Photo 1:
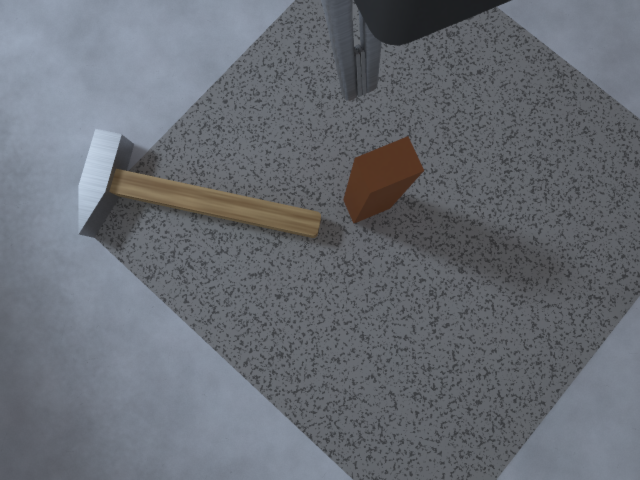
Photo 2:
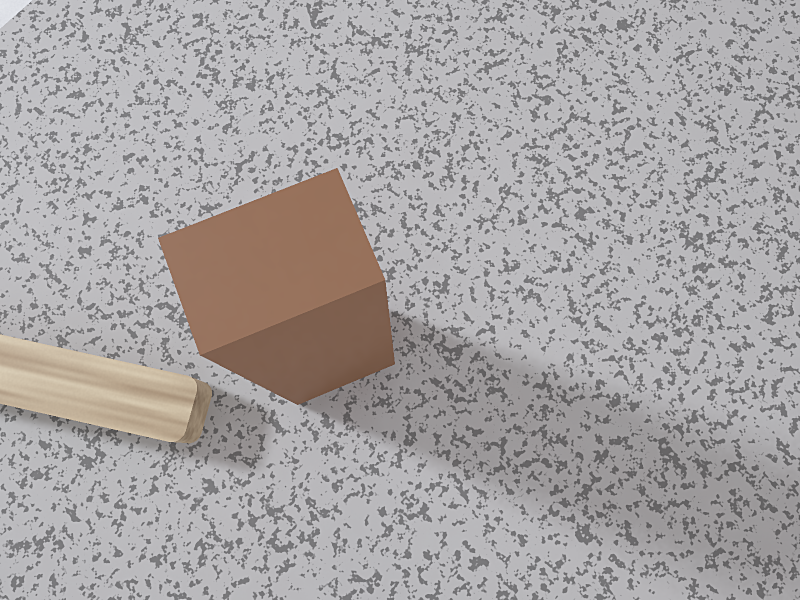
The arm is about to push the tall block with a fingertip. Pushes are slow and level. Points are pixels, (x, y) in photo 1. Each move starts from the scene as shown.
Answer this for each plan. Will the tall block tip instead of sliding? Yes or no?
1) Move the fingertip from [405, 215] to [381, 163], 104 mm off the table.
Yes
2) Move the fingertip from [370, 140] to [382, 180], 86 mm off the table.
Yes
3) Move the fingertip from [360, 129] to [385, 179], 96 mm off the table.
Yes
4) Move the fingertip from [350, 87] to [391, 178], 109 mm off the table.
Yes
